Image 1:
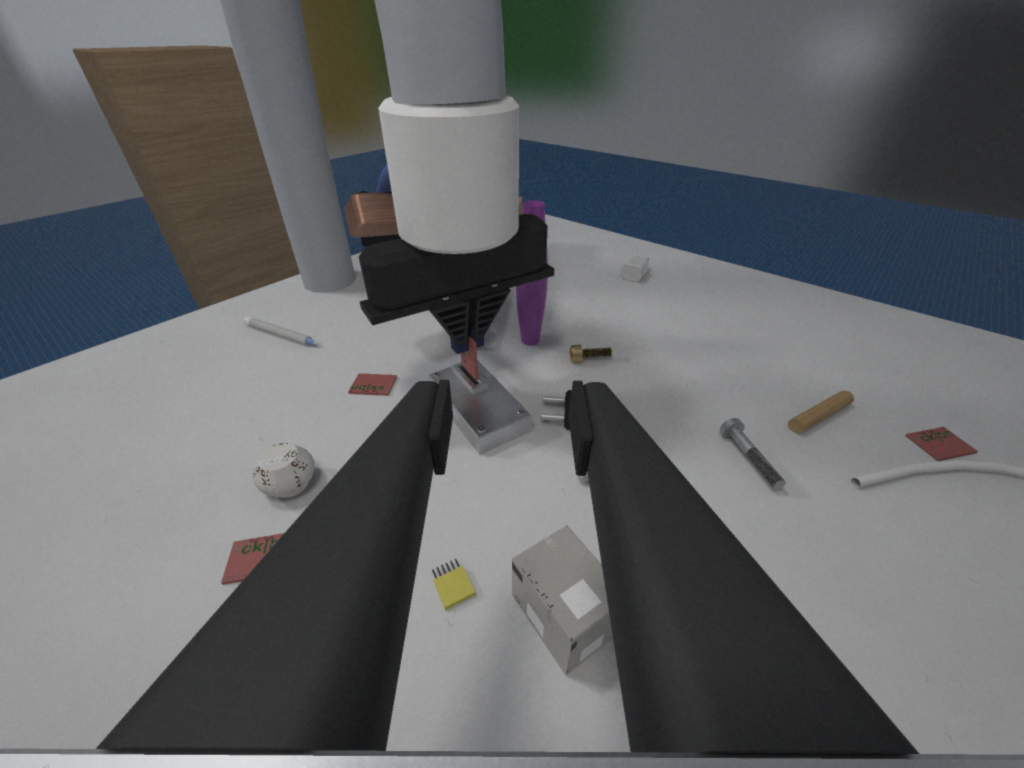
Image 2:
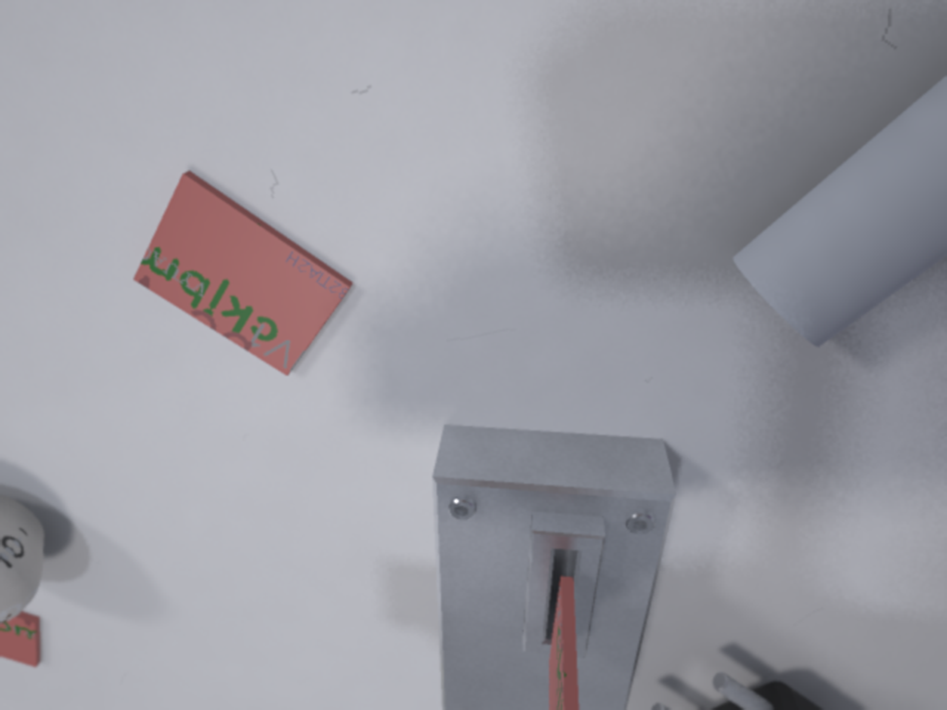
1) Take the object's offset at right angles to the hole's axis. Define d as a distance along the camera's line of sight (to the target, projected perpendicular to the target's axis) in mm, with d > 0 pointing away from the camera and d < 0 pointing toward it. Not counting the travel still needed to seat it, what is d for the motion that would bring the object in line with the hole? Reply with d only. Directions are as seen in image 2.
-1.4

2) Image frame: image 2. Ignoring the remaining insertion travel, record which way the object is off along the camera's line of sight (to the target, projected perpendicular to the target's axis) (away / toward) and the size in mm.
Away, 1.4 mm

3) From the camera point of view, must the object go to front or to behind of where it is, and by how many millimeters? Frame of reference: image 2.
To front, 1.4 mm
